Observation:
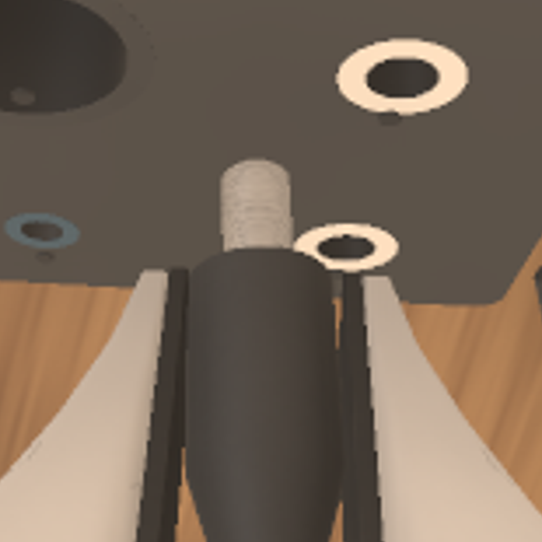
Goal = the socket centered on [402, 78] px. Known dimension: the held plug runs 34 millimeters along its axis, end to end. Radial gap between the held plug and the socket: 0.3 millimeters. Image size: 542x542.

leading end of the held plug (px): (255, 172)
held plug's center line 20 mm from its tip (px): (263, 390)
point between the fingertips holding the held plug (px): (264, 325)
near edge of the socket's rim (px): (404, 56)
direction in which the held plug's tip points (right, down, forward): [-0.02, -0.83, 0.56]
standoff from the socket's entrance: 6.2 mm
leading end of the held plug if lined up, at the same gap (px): (405, 142)
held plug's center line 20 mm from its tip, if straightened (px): (249, 403)
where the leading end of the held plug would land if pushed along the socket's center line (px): (256, 109)
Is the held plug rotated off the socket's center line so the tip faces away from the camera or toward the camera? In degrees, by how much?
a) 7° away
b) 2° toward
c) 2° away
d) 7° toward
a
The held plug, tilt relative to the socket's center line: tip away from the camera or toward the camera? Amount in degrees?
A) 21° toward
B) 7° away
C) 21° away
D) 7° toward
B
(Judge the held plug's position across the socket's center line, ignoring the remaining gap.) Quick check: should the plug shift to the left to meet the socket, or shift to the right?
It should shift to the right.
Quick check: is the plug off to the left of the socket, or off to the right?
It's off to the left.
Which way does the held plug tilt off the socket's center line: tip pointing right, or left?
left
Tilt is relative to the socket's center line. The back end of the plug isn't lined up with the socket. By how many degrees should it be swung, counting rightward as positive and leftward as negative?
-3°
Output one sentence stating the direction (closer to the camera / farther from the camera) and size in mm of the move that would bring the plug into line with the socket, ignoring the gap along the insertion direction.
Move it 4.5 mm closer to the camera.
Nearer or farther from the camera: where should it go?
nearer
